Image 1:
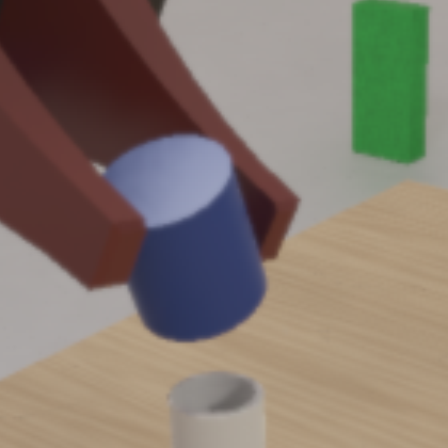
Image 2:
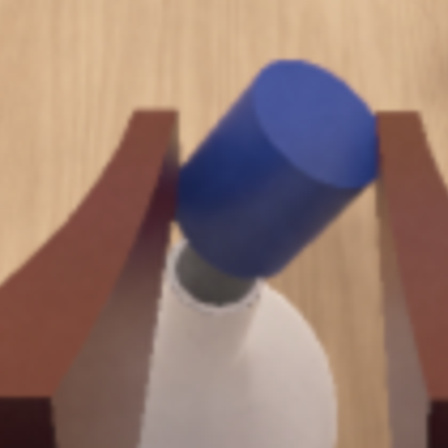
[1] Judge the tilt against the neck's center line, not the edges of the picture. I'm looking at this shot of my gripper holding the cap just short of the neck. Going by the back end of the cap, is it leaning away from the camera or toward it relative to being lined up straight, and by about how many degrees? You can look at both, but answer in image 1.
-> Toward the camera, 16°

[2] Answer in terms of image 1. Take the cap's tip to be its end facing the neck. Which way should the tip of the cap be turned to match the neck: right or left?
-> Left

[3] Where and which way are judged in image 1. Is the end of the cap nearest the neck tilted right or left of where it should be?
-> right

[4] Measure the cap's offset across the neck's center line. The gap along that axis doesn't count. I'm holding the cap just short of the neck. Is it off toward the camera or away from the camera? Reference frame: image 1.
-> It's off away from the camera.

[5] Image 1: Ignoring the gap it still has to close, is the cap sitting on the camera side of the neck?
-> No

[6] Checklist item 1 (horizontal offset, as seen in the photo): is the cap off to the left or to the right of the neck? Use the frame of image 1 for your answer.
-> Left

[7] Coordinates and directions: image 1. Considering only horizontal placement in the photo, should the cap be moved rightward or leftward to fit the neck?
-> It should be moved rightward.

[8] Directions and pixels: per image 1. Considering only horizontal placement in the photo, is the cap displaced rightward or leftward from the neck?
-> It's displaced leftward.
